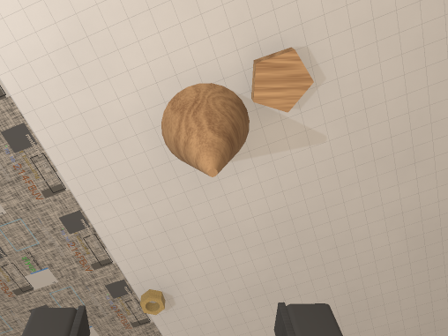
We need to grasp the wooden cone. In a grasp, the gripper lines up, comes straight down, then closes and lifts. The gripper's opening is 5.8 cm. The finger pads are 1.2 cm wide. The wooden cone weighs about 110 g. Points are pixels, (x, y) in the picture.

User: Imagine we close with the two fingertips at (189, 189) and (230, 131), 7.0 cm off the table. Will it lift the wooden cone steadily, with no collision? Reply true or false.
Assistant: true
